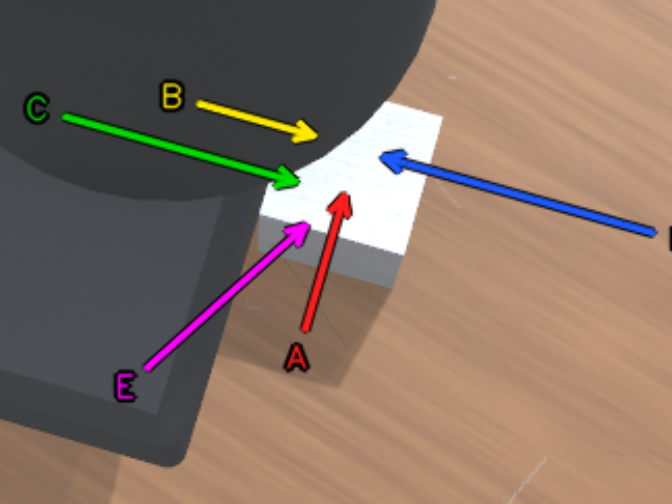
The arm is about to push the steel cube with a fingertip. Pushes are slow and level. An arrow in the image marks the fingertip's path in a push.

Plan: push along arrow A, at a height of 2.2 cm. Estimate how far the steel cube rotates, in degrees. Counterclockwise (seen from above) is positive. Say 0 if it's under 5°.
0
